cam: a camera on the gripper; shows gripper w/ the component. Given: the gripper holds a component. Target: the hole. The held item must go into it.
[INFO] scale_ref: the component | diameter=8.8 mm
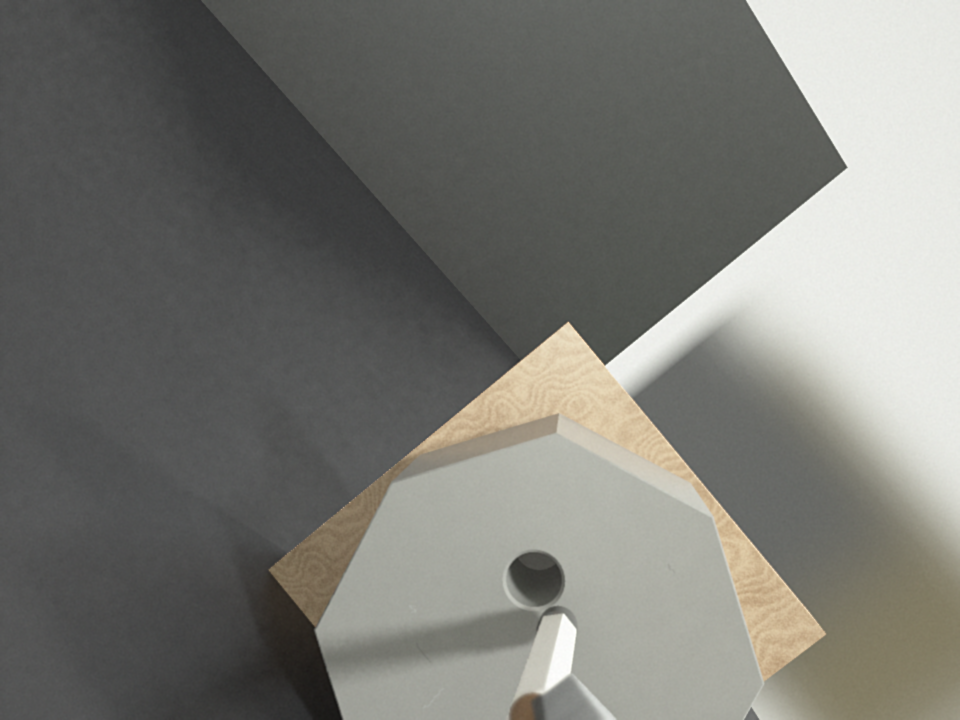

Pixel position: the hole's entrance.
(533, 580)

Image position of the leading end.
(558, 624)

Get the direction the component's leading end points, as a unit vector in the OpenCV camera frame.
[0.12, 0.09, 0.99]

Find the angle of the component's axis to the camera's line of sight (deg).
10

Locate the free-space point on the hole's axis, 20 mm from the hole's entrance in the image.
(530, 605)

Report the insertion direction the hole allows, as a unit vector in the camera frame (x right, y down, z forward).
[0.09, -0.05, 0.99]

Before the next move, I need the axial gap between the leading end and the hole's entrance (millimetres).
5.6

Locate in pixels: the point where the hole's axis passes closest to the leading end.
(532, 586)

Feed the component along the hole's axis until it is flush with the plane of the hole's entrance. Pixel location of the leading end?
(558, 617)

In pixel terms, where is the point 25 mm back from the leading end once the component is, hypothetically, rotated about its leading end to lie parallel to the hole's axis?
(556, 662)

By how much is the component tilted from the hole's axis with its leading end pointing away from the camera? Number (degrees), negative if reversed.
8

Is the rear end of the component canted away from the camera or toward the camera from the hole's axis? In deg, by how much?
8 degrees toward

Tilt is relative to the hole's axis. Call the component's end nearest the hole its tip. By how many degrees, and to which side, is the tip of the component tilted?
2° to the right

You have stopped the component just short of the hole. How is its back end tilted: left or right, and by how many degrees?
Left, 2°

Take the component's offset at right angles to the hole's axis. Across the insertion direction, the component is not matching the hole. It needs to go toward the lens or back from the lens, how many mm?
Toward the lens, 8.0 mm.

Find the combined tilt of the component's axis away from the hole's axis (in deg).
8
